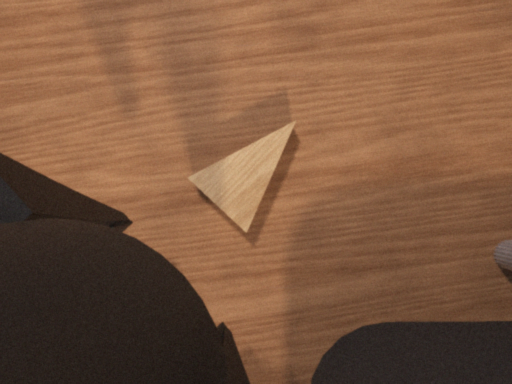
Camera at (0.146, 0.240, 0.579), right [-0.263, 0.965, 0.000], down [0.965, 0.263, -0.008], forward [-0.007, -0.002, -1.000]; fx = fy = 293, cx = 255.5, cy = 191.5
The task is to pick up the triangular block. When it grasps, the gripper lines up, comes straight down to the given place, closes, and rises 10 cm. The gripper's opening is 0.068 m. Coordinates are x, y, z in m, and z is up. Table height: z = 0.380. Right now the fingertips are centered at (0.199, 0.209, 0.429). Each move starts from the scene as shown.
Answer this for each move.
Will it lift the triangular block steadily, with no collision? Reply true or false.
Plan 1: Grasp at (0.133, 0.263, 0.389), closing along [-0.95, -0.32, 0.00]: false
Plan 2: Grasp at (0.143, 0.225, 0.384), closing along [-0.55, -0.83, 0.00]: true
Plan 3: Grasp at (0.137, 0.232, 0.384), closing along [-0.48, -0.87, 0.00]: true
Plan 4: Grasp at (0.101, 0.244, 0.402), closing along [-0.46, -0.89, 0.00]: false
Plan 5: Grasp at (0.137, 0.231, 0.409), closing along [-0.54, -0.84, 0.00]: false
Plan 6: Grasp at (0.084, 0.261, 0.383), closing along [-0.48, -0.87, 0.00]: false
